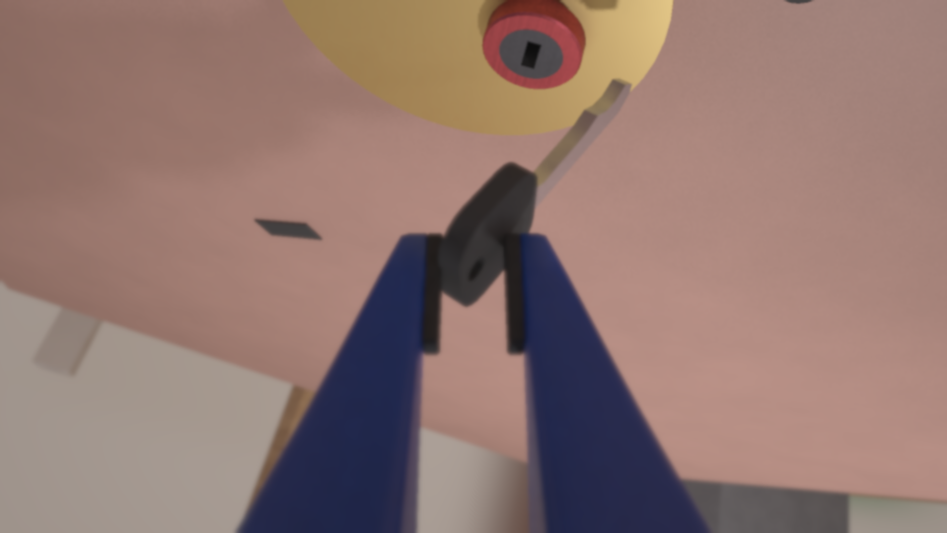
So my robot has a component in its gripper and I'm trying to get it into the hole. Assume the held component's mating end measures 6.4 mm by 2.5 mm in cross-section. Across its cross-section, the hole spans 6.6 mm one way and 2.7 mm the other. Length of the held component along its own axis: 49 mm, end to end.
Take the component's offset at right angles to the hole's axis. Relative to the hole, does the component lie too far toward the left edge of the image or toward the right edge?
It lies too far toward the right edge.
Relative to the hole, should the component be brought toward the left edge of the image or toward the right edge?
It should be brought toward the left edge.
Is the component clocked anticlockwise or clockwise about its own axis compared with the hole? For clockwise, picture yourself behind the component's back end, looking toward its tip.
Anticlockwise
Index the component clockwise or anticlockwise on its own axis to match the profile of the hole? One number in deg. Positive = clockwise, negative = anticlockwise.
+11.9
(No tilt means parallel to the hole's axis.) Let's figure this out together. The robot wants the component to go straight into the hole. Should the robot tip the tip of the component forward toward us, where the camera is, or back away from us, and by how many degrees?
Forward toward us, 7.8 degrees.
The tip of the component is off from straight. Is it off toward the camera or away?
away
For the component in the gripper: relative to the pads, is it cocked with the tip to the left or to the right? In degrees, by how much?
Right, 36.5°
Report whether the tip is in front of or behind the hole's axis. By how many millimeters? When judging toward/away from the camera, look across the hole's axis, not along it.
In front, 5.2 mm
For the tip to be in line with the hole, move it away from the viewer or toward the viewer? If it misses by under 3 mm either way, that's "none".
Away
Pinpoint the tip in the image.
[624, 85]
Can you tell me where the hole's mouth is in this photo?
[530, 55]
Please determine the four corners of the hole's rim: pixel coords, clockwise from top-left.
[527, 40], [541, 44], [534, 69], [520, 65]
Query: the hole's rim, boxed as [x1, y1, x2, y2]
[520, 40, 541, 69]
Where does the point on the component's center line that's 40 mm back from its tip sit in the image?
[489, 236]
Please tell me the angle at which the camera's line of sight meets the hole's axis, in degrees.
46.6°
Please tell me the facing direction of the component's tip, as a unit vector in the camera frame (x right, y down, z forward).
[0.60, -0.68, 0.44]
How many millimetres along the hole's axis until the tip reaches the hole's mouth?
7.6 mm
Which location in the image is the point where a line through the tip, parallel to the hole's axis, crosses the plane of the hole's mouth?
[630, 52]
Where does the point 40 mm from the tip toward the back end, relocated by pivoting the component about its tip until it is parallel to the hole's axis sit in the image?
[585, 295]
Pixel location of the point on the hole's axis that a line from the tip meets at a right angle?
[522, 86]
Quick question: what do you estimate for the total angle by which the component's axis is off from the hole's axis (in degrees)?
23.9°
